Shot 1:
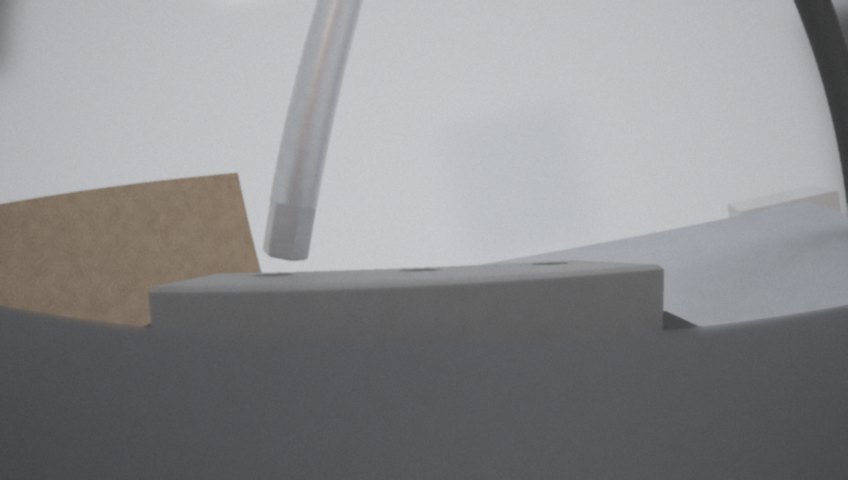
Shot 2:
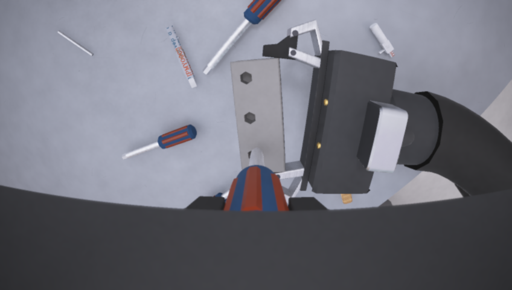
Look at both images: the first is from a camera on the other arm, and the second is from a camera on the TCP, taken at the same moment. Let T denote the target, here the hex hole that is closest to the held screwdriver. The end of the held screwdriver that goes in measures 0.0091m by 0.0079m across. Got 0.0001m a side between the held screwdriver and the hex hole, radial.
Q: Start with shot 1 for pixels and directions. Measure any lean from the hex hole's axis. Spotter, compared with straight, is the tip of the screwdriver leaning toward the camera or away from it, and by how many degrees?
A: Away from the camera, 9°
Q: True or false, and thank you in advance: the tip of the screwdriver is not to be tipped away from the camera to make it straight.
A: True
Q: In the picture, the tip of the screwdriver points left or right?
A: left
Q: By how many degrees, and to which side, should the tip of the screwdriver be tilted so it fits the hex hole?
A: 10° to the right
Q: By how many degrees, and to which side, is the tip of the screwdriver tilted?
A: 10° to the left
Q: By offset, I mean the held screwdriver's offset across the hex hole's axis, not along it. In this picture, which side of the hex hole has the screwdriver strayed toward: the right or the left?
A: It has strayed toward the right.
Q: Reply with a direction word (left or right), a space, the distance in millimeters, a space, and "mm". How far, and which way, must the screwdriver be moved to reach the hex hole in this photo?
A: left 2.6 mm
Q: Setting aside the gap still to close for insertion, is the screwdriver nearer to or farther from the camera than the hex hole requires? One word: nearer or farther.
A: nearer
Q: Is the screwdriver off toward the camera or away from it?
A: toward
